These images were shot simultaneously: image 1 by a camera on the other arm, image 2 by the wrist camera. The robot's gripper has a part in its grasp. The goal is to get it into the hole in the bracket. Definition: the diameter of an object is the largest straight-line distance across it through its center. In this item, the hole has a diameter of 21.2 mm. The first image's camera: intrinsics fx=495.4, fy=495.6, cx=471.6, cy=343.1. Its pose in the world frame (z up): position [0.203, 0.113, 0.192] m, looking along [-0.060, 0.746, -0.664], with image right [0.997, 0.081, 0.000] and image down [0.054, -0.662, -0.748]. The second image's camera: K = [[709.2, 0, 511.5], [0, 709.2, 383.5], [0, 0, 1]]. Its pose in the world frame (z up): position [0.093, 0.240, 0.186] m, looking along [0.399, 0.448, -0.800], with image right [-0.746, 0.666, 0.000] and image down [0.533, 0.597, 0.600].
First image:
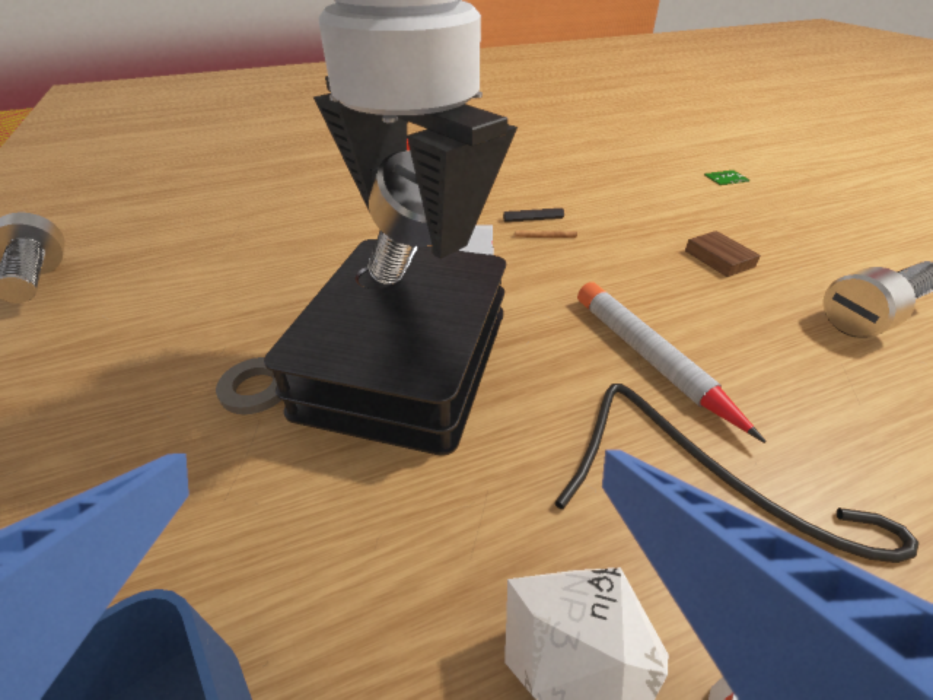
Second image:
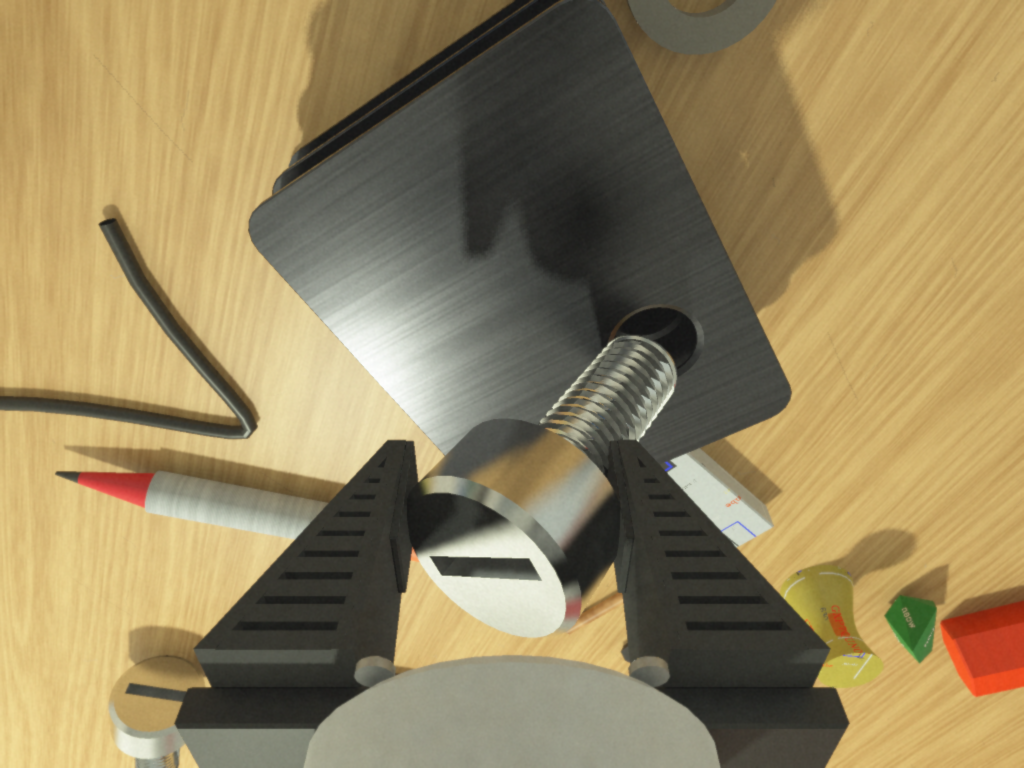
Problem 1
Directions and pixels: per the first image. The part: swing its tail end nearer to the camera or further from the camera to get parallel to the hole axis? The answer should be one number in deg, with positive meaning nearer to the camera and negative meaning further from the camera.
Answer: -27
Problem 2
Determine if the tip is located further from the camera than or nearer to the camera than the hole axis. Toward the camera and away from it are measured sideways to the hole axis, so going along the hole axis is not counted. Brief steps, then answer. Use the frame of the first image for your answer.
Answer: The first image: tip at [385, 269], hole at [377, 276]
The second image: tip at [640, 368], hole at [655, 345]
Let g be the gap along the axis, d the offset away from the first image's camera, and s the offset to the right in the first image
s ≈ 5.0 mm
In the first image it looks 3.1 mm out along the axis: 0.84 g + 0.55 d - 0.01 s = 3.1
In the second image it looks -4.9 mm across the axis (right is positive): 0.62 d - 0.78 s = -4.9
Solving: g = 4.8 mm, d = -1.6 mm
Answer: nearer
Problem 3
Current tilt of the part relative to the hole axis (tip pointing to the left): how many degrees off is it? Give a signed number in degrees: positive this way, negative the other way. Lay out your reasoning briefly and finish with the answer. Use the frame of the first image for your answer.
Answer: Tip at [385, 269]
50 mm back along its center line: [409, 213]
If it were straight, that would be at [373, 181]
The difference has a component of 30.1 px to the right
At about 2.15 px/mm, that's 30.1 / 2.15 = 14.0 mm
Its tail end leans asin(14.0 / 50) = 16° that way, so its tip points to the left
Answer: +16
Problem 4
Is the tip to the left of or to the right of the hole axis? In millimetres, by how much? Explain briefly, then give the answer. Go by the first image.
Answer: Tip at [385, 269], hole at [377, 276]
Gap along the axis ≈ 4.9 mm
Pushed straight in, it lands at [386, 277]
Its miss has a component of 9.1 px to the right
Scale that way ≈ 1.83 px/mm
Offset = 9.1 / 1.83 = 5.0 mm
Answer: right, 5.0 mm
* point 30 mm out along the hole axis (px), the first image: [369, 227]
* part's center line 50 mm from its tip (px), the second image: [540, 493]
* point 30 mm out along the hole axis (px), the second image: [678, 422]
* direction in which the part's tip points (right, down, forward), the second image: [0.52, -0.52, 0.68]
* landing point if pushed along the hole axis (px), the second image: [638, 356]
